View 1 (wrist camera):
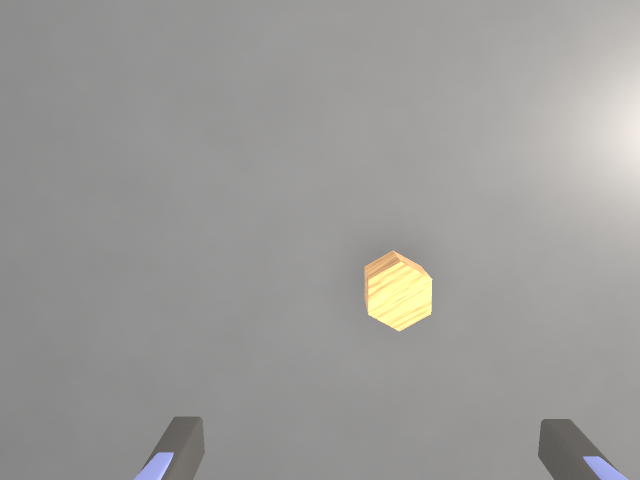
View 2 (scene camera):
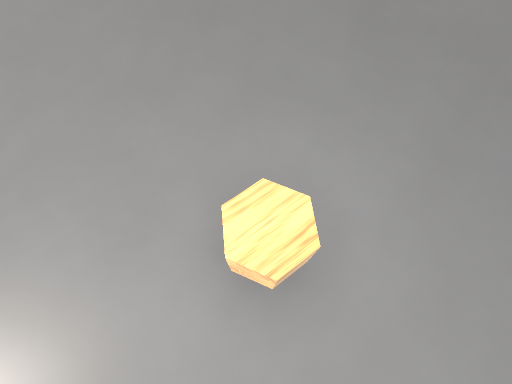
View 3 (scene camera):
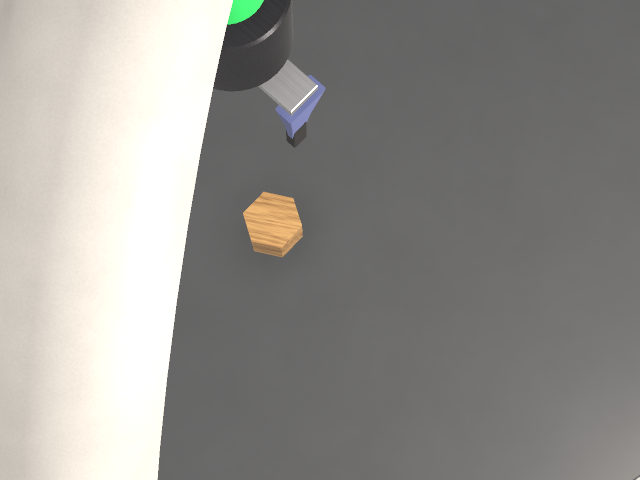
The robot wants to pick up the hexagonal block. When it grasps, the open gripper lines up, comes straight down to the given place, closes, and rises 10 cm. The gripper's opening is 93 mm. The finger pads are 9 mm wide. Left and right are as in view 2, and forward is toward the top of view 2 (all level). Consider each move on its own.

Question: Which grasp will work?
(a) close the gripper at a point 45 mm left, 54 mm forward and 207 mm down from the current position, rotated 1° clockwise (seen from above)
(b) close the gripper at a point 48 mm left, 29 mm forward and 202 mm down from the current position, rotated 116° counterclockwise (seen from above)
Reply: (b)

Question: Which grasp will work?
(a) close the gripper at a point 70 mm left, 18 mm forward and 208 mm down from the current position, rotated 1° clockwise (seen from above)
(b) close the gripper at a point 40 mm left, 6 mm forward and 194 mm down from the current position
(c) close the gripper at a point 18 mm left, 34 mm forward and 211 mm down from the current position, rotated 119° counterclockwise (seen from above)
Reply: (b)

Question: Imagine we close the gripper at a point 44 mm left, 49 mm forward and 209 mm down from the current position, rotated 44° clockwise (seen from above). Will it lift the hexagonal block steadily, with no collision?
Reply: No.
